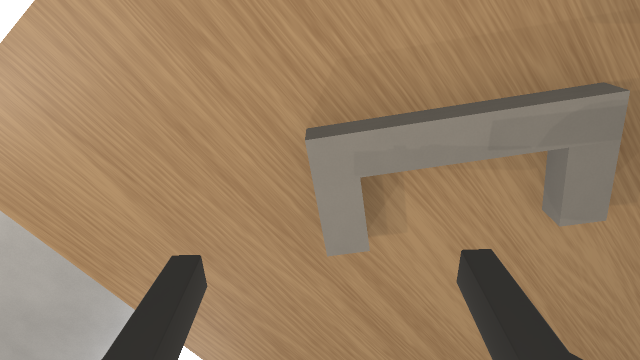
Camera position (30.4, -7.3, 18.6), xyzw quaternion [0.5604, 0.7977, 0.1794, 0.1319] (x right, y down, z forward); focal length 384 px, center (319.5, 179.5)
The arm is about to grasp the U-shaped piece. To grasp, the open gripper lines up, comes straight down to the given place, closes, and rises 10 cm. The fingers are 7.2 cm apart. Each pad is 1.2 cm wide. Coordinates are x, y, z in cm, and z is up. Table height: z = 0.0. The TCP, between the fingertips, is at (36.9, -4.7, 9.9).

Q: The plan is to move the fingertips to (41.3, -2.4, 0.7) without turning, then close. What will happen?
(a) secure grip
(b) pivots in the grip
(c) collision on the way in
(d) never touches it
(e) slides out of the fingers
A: a

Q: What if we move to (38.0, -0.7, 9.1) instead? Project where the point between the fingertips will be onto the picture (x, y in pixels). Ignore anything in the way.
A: (433, 311)

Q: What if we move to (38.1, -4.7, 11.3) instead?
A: (316, 337)

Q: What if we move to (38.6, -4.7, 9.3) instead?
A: (312, 297)

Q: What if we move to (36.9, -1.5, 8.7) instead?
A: (424, 273)
